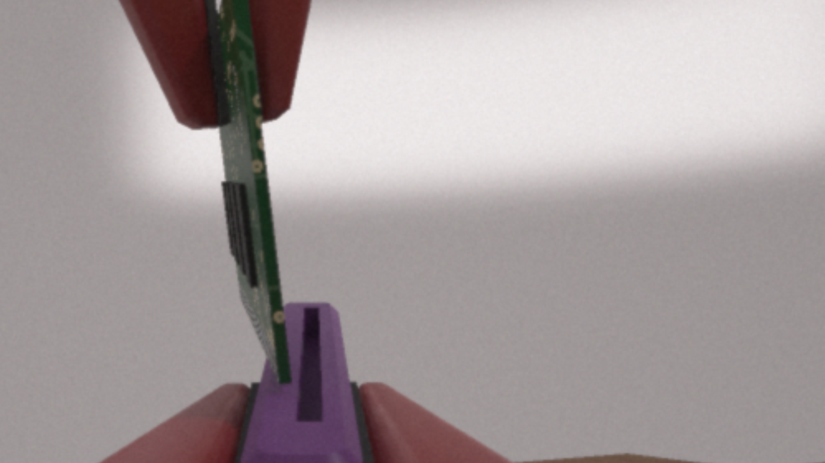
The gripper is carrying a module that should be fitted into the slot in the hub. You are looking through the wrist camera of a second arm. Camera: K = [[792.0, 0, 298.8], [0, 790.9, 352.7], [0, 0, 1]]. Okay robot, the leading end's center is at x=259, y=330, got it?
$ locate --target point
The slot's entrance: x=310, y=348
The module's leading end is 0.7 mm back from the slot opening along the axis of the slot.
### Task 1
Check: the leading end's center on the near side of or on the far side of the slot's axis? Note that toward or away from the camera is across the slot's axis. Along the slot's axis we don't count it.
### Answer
far side
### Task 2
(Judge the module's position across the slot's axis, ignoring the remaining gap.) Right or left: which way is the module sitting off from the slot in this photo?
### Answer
left
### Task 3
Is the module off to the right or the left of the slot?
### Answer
It's off to the left.
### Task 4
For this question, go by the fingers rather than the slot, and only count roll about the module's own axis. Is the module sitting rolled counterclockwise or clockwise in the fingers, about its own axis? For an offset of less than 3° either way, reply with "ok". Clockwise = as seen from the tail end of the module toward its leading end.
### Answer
clockwise
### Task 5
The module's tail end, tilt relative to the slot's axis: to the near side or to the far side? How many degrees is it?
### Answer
0°
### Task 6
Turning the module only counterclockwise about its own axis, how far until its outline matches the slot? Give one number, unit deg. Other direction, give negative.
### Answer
-9
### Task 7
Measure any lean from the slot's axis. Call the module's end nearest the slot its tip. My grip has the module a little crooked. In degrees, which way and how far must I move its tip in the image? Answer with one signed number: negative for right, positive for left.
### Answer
6°
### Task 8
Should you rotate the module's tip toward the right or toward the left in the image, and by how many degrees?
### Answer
Toward the left, 6°
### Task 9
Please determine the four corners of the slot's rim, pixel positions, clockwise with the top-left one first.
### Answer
x=304, y=307, x=319, y=307, x=322, y=421, x=295, y=421
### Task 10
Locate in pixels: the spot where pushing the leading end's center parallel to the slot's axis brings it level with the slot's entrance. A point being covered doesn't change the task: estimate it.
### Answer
x=259, y=335
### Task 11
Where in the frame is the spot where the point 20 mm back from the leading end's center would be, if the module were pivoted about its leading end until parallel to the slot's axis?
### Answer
x=257, y=204
